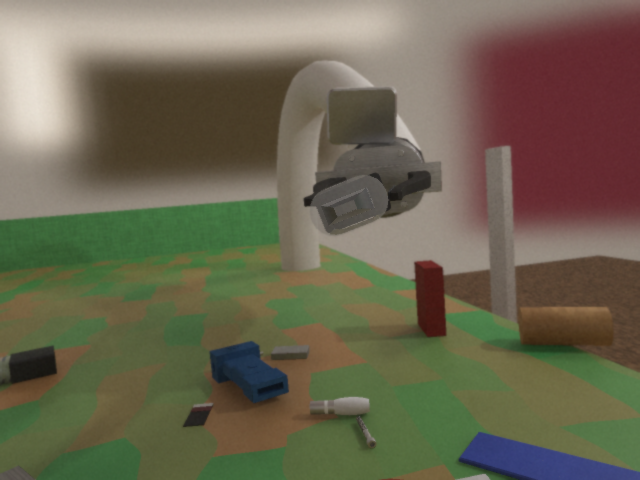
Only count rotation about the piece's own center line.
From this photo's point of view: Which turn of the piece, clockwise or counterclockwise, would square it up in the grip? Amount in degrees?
clockwise, 17.6°
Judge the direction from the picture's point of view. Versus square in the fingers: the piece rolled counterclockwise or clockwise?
counterclockwise
